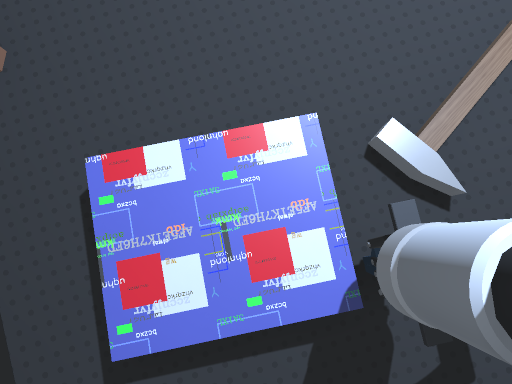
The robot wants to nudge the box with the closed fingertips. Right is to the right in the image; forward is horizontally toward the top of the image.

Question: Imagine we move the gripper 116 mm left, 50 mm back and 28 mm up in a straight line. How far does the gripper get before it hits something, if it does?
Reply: About 19 mm
